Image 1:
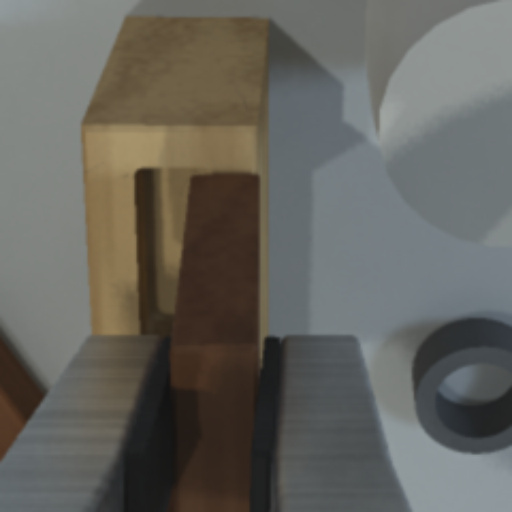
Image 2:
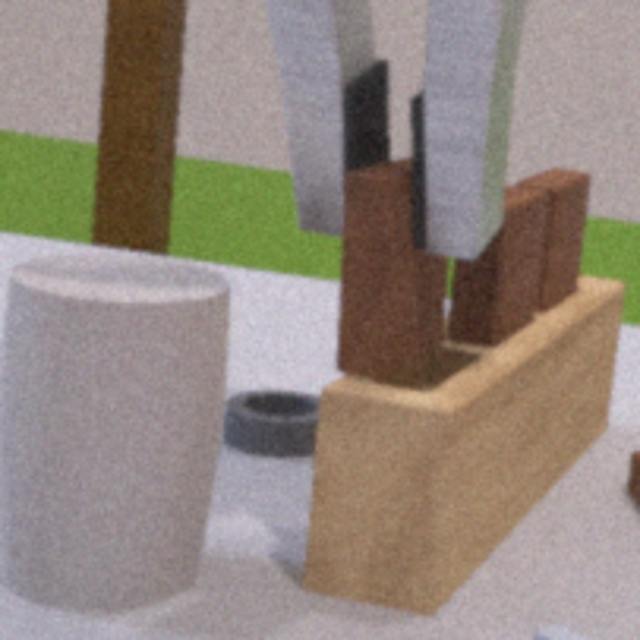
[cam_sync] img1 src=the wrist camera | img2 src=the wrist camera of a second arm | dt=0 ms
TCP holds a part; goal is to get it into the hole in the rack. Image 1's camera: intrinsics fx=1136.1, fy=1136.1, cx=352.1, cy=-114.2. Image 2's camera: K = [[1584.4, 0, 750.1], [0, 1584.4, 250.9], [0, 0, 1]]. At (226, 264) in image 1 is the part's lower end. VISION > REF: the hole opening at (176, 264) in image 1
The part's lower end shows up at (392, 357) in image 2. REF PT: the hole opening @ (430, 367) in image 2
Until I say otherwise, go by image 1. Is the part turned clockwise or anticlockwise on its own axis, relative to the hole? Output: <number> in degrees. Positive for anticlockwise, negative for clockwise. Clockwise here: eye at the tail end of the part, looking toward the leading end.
0
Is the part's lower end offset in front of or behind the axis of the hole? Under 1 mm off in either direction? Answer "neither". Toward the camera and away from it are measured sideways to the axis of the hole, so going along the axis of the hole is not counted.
In front
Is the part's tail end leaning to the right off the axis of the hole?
Yes
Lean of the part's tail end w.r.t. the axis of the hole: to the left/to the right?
Right
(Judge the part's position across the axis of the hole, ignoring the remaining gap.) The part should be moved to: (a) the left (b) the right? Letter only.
a
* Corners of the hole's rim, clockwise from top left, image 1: (133, 167), (213, 167), (216, 356), (140, 356)
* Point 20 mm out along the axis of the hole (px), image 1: (155, 369)
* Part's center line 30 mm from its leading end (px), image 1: (217, 434)
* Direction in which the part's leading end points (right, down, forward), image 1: [-0.07, -0.30, 0.95]
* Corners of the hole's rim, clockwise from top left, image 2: (368, 382), (431, 344), (486, 354), (428, 393)
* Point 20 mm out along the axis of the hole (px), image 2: (442, 255)
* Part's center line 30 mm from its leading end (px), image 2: (401, 186)
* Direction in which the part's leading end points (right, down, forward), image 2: [-0.09, 0.98, 0.17]
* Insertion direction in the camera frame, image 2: [-0.14, 0.97, 0.18]
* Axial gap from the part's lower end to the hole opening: 0.8 mm
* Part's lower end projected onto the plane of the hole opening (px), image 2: (391, 361)
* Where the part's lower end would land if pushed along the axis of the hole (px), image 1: (226, 261)
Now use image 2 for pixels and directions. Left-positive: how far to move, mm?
-6.6 mm
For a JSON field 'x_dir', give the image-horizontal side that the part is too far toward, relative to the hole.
left
